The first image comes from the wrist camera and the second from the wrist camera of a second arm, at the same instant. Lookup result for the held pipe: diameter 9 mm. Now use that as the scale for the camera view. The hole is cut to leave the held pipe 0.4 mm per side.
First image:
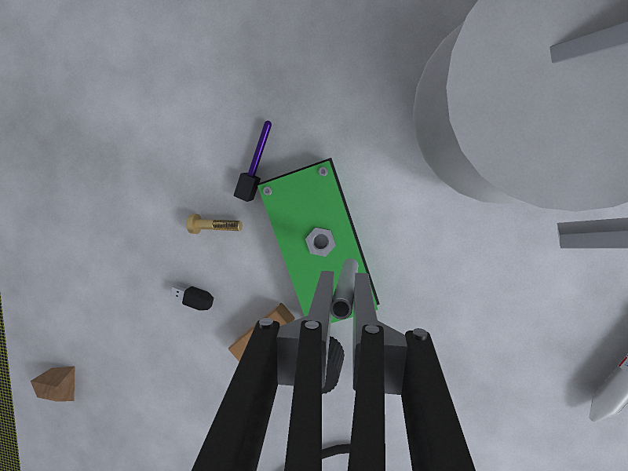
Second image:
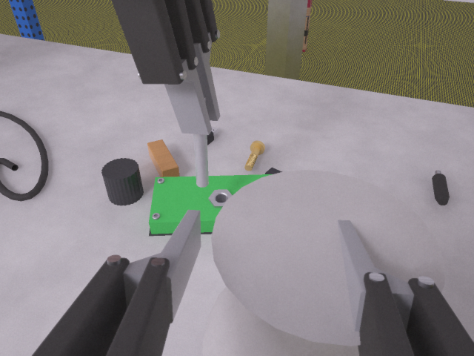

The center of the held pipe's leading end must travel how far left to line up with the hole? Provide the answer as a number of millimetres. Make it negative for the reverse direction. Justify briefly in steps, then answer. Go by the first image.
Tip at (350, 265), hole at (320, 242)
Gap along the axis ≈ 35.3 mm
Pushed straight in, it lands at (350, 252)
Its miss has a component of 30.0 px right
Scale that way ≈ 1.48 px/mm
Offset = 30.0 / 1.48 = 20.3 mm
Final answer: 20.3
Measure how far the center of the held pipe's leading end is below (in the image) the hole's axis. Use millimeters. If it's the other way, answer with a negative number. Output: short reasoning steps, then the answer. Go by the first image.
Tip at (350, 265), hole at (320, 242)
Gap along the axis ≈ 35.3 mm
Pushed straight in, it lands at (350, 252)
Its miss has a component of 10.2 px down in the image
Scale that way ≈ 1.45 px/mm
Offset = 10.2 / 1.45 = 7.0 mm
Final answer: 7.0
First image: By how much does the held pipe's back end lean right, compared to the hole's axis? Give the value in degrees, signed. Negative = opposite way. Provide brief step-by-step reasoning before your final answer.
Tip at (350, 265)
50 mm back along its center line: (344, 292)
If it were straight, that would be at (350, 292)
The difference has a component of 6.2 px left
At about 2.21 px/mm, that's 6.2 / 2.21 = 2.8 mm
Its back end leans asin(2.8 / 50) = 3° that way, so its tip points right
Final answer: -3
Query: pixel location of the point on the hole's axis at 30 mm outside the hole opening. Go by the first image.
(316, 251)
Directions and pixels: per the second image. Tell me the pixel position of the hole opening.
(221, 197)
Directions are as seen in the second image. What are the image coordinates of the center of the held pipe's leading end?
(202, 183)
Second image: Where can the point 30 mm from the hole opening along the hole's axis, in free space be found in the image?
(220, 171)
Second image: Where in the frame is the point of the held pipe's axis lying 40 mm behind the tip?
(200, 138)
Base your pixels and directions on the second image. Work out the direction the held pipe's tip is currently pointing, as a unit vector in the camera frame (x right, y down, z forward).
[-0.02, 0.74, 0.67]
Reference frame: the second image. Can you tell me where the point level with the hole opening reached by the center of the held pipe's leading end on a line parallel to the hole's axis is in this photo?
(205, 213)
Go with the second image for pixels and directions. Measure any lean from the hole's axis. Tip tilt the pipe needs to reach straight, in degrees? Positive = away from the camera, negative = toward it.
+3°
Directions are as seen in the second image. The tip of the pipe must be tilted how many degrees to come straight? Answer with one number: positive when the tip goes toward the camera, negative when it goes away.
-3°
